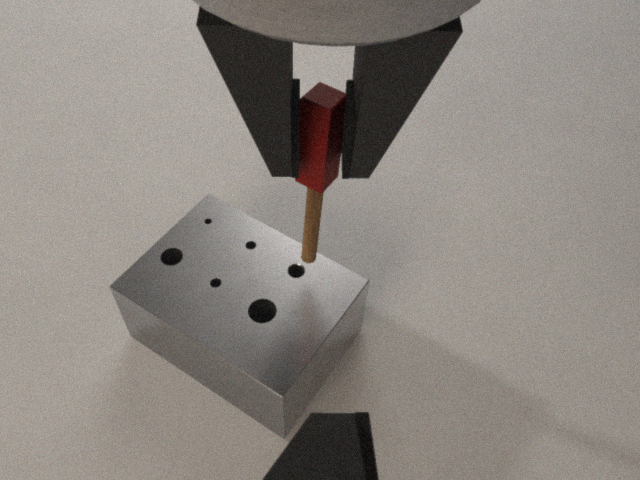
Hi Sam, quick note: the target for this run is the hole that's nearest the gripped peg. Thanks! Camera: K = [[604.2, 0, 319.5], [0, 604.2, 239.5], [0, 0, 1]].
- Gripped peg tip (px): (308, 257)
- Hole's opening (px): (296, 270)
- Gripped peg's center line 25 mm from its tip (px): (313, 213)
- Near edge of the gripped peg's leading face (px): (308, 263)
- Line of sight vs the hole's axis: 36°
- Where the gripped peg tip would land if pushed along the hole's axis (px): (308, 275)
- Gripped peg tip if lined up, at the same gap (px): (296, 252)
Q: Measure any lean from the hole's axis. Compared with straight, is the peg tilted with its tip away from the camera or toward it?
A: It's tilted with its tip toward the camera.
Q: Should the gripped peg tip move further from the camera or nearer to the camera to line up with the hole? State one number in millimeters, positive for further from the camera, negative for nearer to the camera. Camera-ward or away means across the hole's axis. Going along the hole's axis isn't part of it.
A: +2
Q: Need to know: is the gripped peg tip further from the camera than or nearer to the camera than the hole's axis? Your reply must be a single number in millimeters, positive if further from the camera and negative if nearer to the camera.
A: -2
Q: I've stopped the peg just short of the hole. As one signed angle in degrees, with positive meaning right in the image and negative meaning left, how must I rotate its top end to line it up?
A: -3°
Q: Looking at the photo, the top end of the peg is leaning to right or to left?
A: right
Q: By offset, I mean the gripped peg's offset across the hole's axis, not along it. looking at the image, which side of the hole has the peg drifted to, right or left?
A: right
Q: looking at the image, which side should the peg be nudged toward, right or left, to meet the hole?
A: left
